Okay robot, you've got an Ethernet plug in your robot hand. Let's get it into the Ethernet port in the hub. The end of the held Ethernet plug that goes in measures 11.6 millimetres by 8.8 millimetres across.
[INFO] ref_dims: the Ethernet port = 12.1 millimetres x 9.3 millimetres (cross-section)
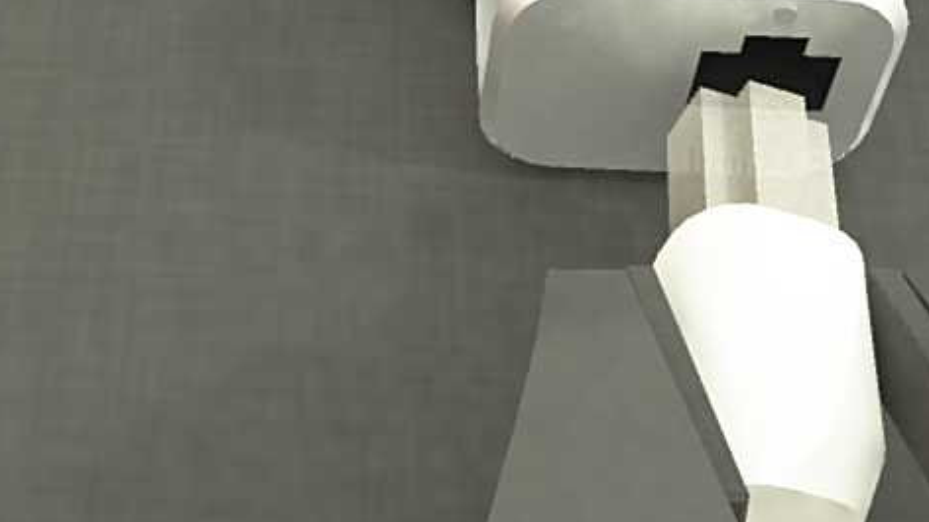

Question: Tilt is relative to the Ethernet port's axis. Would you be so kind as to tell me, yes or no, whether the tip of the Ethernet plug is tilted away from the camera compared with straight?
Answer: Yes
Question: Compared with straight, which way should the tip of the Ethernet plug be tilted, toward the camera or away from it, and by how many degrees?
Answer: Toward the camera, 4°
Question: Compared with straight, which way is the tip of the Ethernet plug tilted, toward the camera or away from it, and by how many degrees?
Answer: Away from the camera, 4°
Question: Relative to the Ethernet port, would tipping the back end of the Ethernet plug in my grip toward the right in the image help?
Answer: Yes
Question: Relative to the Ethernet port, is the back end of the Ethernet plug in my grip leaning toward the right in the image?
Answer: No
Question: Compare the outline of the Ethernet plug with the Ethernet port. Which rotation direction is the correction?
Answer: Counterclockwise
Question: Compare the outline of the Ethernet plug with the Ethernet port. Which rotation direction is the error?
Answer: Clockwise
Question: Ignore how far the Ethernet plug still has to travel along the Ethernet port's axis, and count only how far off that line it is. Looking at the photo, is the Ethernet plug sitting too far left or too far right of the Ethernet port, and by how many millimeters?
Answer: Too far left, 2.0 mm
